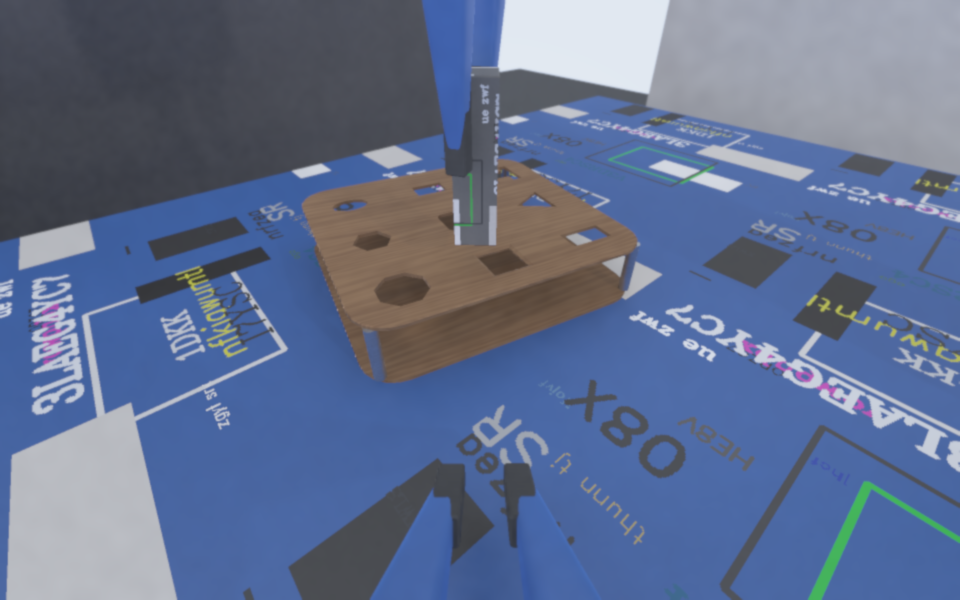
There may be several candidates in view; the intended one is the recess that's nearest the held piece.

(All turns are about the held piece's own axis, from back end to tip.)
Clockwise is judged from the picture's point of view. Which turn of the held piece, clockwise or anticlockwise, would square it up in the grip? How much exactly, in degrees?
Clockwise, 16°
